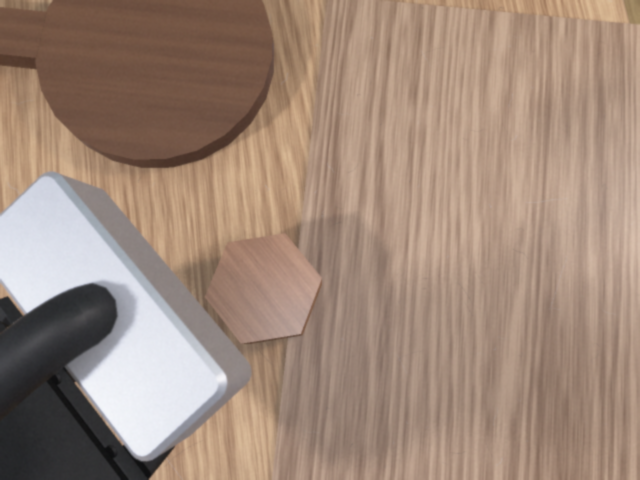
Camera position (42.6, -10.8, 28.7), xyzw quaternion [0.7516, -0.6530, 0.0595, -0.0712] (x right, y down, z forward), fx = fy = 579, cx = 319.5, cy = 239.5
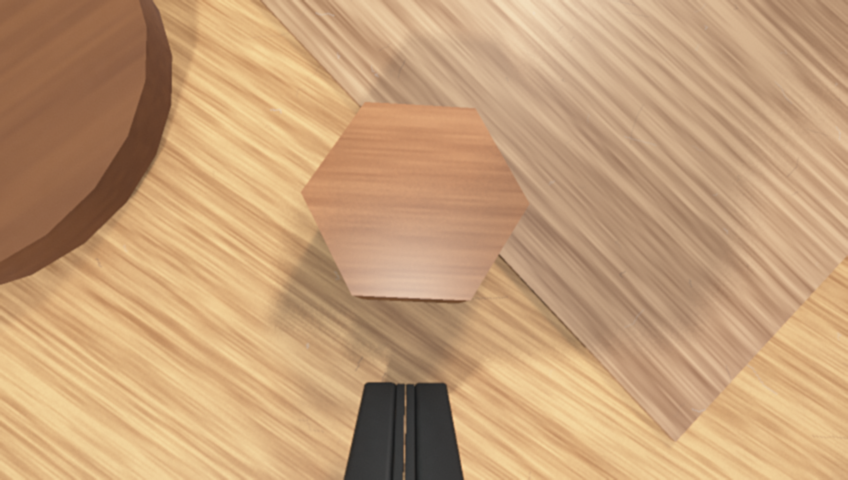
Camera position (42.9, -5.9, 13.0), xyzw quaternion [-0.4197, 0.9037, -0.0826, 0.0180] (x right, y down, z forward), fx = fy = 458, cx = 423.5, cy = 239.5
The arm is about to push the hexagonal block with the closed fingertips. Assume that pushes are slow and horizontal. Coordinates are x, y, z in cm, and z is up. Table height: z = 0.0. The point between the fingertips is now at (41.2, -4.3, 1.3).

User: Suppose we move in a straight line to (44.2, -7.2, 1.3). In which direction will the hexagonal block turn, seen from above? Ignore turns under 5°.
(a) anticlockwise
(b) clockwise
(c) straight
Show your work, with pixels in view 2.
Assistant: The push goes from (405, 413) to (412, 244).
In view 2, it goes mostly up.
The center of mass is at (415, 211).
The push's line passes through the center of mass.
Pushing up, through the center of mass, slides it with almost no turn.
Answer: c

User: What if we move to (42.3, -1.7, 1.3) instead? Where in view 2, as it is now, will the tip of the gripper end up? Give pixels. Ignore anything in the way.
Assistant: (289, 452)

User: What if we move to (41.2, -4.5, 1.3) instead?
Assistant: (411, 408)
